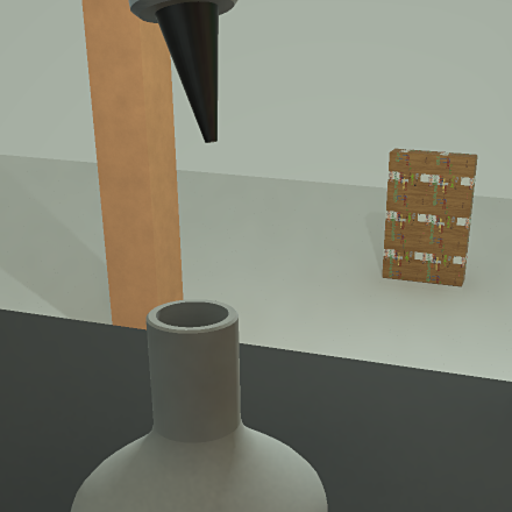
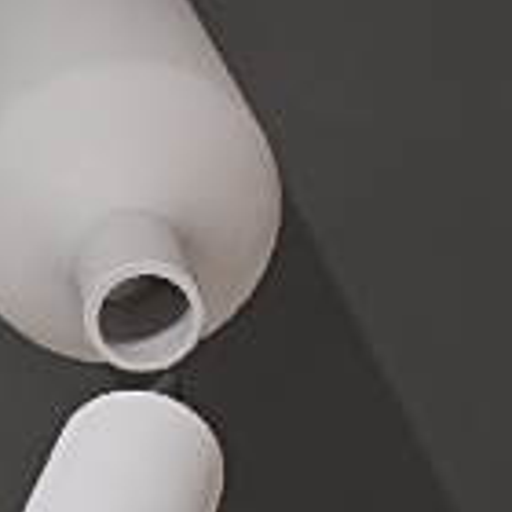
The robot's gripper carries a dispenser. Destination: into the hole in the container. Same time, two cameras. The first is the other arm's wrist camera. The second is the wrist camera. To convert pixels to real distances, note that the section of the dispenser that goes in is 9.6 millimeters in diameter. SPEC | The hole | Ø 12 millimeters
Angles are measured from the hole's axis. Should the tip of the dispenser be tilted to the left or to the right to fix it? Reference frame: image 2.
The tip should be tilted to the left.
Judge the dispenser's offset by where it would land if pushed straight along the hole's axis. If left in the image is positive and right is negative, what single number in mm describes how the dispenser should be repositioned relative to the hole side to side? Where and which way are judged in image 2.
+1.4 mm
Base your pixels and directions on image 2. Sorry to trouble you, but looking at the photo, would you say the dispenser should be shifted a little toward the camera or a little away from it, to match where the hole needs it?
away
